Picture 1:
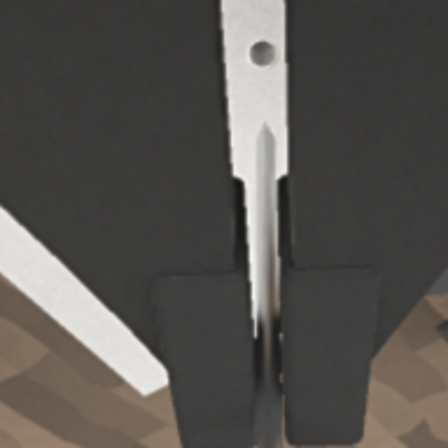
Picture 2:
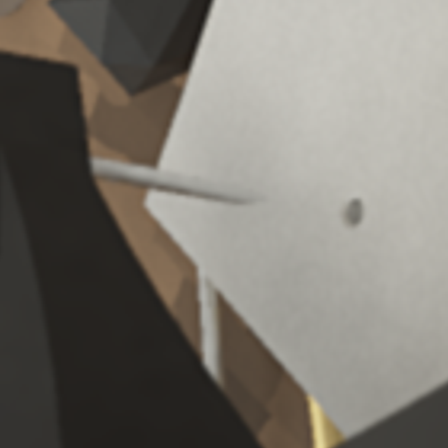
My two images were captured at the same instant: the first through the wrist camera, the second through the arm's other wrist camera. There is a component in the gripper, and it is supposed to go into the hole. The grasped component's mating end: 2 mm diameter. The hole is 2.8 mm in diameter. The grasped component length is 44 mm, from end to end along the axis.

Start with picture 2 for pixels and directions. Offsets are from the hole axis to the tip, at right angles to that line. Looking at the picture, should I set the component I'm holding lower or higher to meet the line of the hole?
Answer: lower

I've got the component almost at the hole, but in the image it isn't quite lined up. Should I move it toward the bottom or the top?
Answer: bottom

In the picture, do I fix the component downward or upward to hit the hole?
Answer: Fix it downward in the picture.

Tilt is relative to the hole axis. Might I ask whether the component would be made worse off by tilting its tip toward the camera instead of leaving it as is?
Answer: Yes

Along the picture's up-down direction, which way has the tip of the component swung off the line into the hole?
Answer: Downward
